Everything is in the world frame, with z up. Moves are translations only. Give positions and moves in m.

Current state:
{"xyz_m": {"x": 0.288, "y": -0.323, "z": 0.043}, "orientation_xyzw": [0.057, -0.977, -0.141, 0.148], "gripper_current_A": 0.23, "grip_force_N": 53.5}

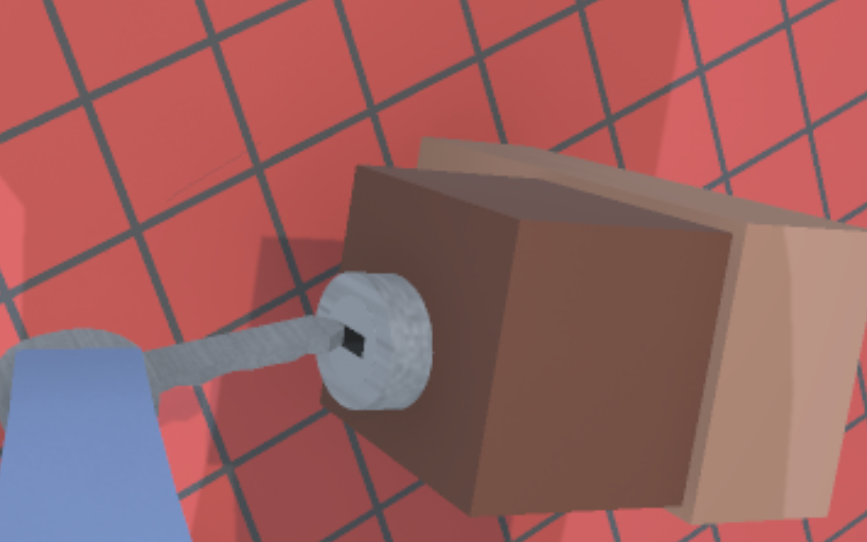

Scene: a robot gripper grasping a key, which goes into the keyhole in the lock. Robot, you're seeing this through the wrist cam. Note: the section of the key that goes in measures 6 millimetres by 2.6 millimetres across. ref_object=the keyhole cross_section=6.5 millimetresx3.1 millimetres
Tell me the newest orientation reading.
[0.057, -0.977, -0.141, 0.148]

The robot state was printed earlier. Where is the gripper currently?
{"x": 0.288, "y": -0.323, "z": 0.043}

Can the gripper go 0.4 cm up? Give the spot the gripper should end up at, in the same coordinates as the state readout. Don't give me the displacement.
{"x": 0.288, "y": -0.323, "z": 0.047}
